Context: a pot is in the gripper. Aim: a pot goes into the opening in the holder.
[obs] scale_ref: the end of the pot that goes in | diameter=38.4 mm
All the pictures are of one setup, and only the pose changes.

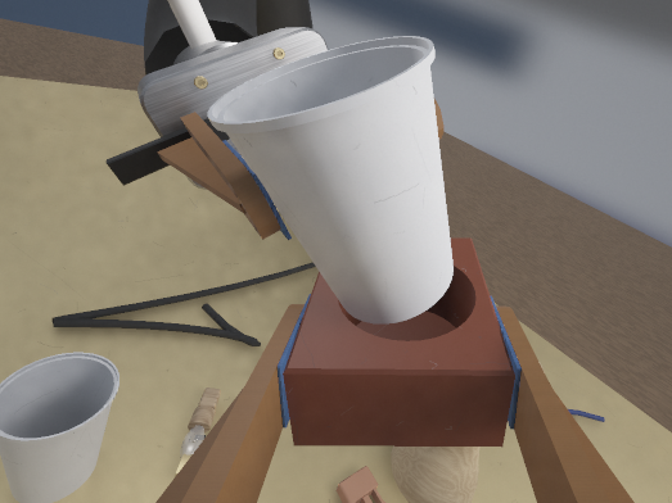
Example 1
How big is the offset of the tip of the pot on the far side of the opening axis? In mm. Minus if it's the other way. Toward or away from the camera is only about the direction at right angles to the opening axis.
-0.7

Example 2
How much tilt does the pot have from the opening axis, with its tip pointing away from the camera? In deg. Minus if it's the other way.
9.6

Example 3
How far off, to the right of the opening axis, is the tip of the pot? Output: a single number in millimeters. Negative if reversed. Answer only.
-4.0
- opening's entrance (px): [406, 289]
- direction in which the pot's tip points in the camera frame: [0.24, 0.81, 0.53]

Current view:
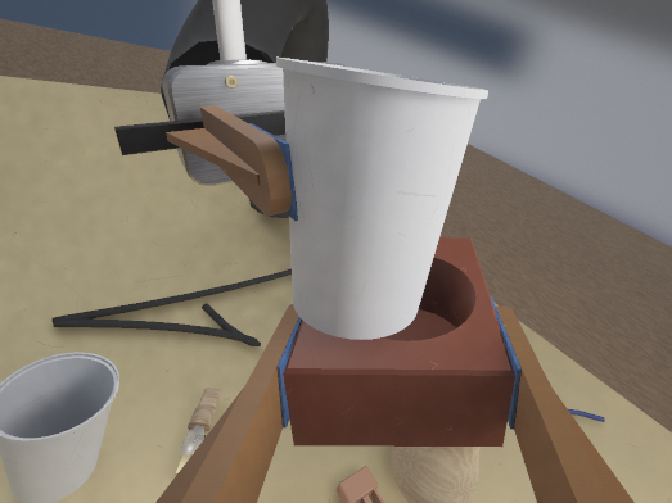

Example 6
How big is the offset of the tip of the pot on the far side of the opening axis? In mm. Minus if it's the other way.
-7.6

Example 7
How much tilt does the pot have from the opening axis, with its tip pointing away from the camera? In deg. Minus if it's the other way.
-5.2

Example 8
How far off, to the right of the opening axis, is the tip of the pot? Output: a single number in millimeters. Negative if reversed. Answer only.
-16.1
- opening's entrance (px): [406, 289]
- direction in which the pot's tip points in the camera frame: [-0.15, 0.94, 0.30]

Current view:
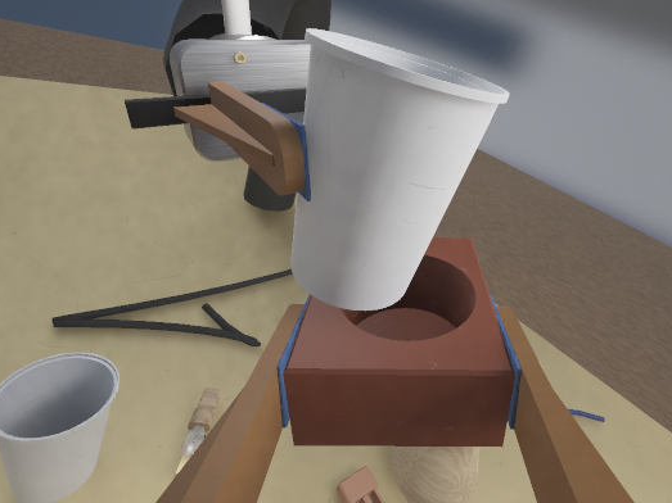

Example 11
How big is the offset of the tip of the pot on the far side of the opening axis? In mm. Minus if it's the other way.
1.4

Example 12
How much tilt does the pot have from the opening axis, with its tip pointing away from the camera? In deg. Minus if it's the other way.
1.6

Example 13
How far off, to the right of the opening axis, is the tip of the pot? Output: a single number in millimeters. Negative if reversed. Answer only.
-18.3
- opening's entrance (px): [406, 289]
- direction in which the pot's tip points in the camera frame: [-0.29, 0.88, 0.39]

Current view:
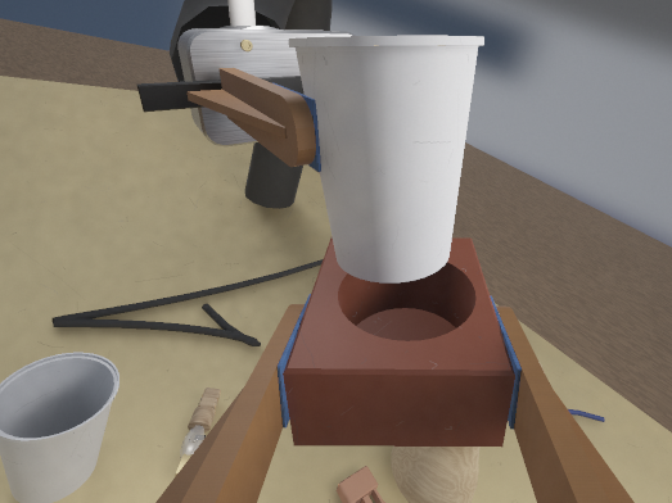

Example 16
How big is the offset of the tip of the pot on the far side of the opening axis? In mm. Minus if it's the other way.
7.3

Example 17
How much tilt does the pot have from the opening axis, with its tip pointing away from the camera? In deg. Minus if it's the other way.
-2.6

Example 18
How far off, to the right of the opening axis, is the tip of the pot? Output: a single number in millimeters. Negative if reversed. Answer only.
-4.9
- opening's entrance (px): [406, 289]
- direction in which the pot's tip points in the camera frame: [0.01, 0.93, 0.36]

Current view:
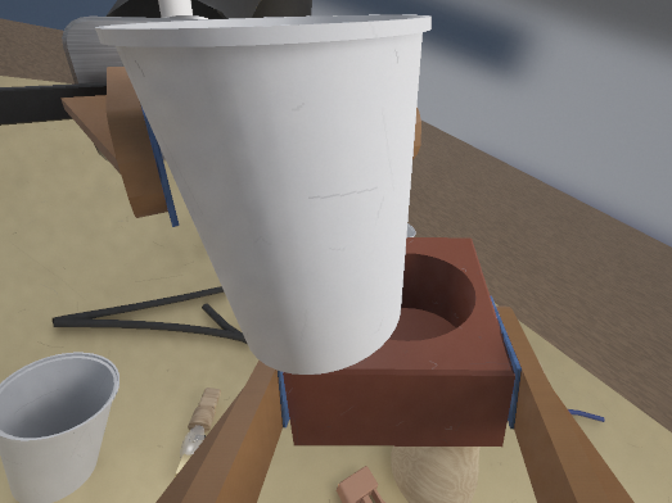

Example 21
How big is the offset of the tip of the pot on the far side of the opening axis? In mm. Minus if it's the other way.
-25.0

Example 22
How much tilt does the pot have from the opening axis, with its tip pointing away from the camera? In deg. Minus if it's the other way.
2.6

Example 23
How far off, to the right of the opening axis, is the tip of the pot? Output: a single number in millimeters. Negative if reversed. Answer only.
-23.6
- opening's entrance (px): [406, 289]
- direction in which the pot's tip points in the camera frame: [0.02, 0.90, 0.44]

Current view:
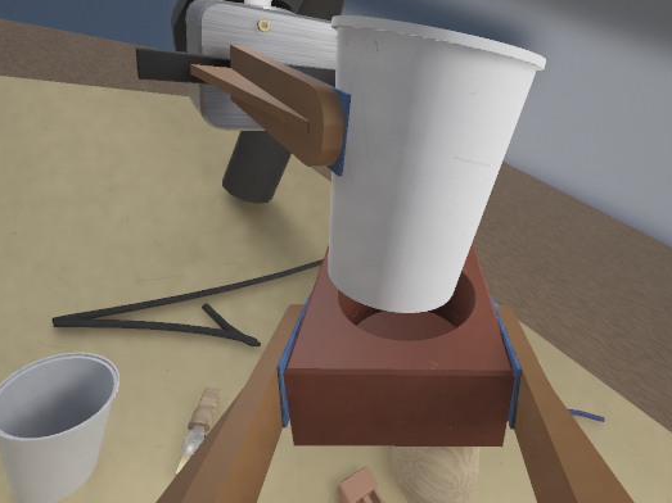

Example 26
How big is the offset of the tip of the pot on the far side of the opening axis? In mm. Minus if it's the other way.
-7.6

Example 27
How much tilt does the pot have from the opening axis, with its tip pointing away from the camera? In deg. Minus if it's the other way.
-5.9

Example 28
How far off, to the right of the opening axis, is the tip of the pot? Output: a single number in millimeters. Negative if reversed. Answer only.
-4.9
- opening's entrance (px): [406, 289]
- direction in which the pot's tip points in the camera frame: [-0.19, 0.94, 0.30]

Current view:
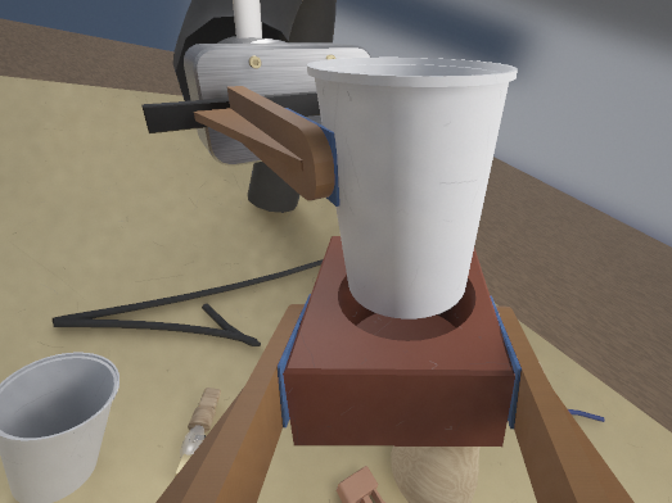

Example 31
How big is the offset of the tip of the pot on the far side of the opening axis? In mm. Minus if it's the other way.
0.0

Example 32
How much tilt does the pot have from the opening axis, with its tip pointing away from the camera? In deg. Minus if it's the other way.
0.0

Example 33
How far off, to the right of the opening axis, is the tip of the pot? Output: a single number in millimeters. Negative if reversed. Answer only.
0.0
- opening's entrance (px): [406, 289]
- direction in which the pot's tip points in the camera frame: [-0.02, 0.92, 0.40]

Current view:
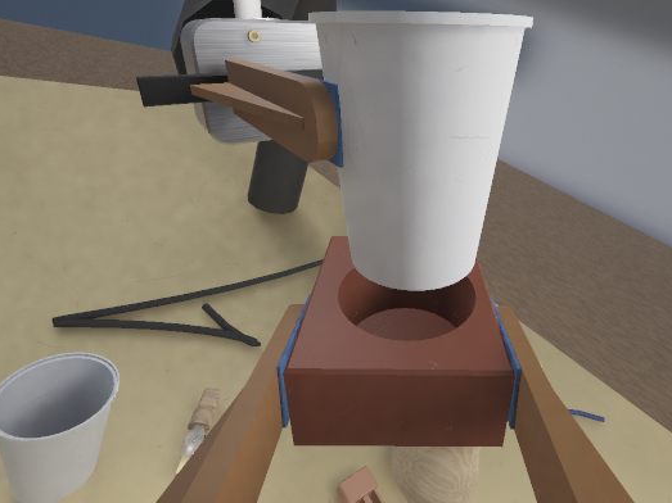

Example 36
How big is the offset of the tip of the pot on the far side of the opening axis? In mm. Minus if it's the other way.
-2.0

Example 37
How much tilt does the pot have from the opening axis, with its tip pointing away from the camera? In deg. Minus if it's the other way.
-0.4

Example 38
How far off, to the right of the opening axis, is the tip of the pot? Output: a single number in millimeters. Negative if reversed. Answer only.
1.7
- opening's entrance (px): [406, 289]
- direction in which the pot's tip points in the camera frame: [-0.02, 0.92, 0.39]
